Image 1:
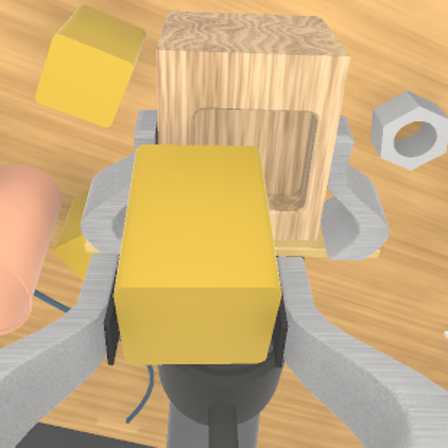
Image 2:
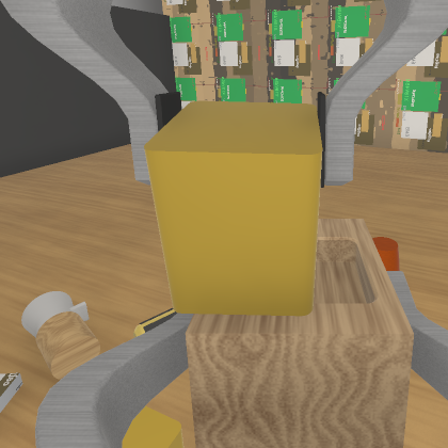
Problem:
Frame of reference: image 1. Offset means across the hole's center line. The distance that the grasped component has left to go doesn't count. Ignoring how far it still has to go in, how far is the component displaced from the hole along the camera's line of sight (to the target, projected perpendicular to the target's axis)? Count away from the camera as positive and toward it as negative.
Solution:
+5.5 mm
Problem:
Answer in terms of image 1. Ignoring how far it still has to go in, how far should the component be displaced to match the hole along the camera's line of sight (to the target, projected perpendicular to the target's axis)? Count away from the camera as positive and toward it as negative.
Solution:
-5.5 mm
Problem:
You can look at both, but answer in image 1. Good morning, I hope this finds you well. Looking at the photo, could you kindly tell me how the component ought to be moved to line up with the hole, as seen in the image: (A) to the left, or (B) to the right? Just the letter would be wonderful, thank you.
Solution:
B
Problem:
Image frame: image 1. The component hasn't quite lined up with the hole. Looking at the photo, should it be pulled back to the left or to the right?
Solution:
It should be pulled back to the right.
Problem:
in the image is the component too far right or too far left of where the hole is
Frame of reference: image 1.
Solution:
too far left
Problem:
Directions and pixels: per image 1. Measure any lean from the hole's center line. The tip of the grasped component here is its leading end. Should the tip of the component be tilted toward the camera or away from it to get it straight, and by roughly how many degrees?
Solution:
Away from the camera, 11.3°
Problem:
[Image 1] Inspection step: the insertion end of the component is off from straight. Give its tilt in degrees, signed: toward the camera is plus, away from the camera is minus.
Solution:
11.3°
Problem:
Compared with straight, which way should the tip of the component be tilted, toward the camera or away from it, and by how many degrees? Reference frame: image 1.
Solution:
Away from the camera, 11.3°
